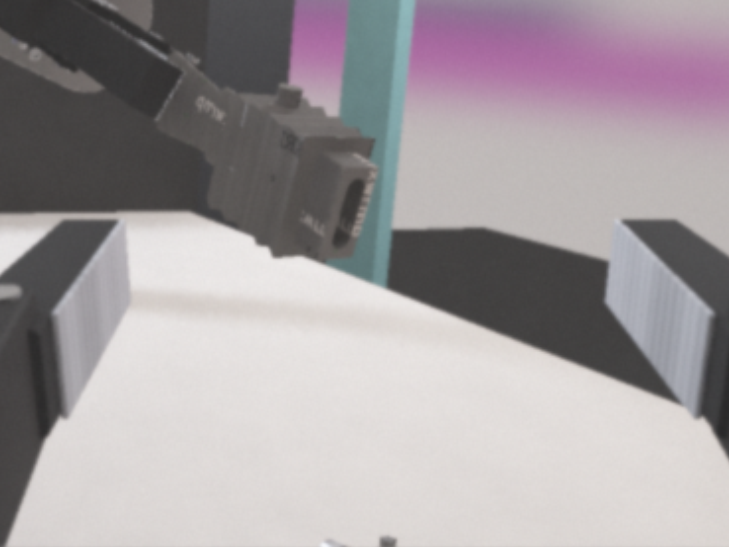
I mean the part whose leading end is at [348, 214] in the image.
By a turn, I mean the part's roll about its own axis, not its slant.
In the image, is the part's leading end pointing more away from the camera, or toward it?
toward
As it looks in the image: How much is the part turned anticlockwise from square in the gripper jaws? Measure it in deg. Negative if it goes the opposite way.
21
